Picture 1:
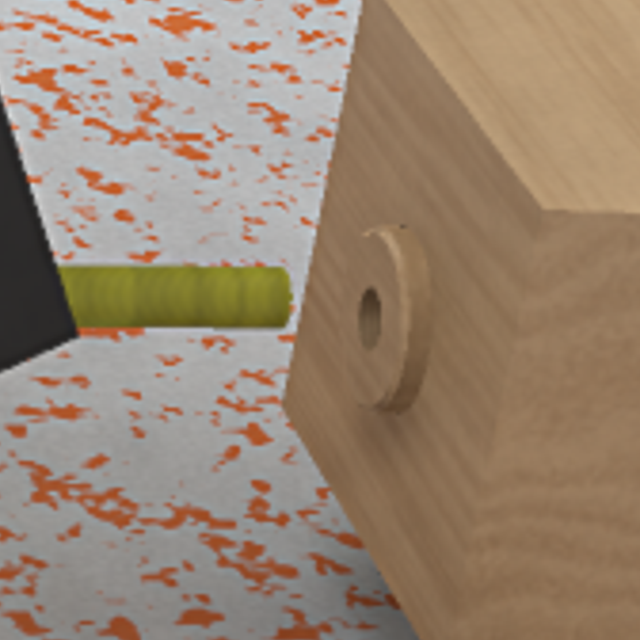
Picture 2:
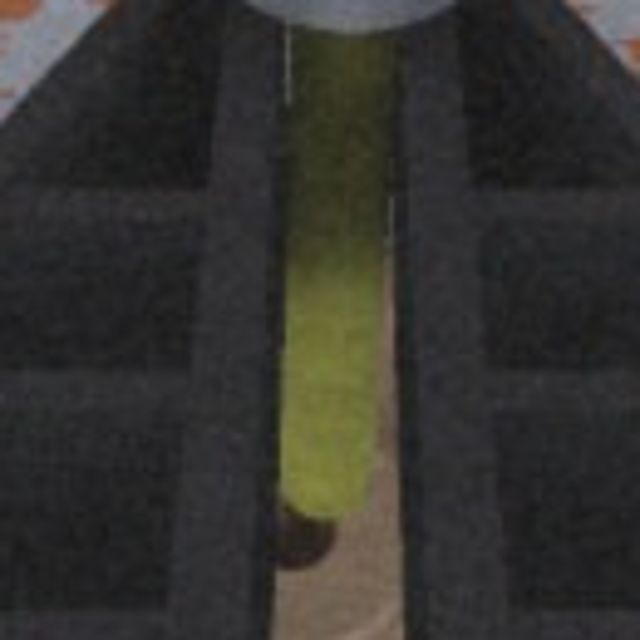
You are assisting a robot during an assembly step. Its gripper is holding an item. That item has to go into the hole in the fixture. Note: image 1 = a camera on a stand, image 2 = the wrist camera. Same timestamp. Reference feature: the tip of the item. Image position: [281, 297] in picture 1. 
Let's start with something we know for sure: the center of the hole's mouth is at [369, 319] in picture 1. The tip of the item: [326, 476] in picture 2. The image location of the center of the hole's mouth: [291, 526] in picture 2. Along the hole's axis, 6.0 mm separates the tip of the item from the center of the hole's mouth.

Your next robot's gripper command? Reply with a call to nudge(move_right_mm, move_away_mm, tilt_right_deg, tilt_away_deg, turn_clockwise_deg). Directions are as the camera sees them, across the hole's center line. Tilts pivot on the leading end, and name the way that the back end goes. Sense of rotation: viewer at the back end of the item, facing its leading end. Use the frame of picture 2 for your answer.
nudge(-1.5, 0.7, 1, -1, 0)
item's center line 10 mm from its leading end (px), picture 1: [140, 296]
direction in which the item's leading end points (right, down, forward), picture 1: [0.97, 0.01, 0.22]
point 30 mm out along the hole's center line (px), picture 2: [312, 149]
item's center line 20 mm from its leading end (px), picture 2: [336, 218]
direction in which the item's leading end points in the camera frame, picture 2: [-0.02, 0.73, 0.69]
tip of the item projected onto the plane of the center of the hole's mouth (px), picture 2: [321, 541]
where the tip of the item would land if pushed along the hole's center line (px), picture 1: [365, 300]
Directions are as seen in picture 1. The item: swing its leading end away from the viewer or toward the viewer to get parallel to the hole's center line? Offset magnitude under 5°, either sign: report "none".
none
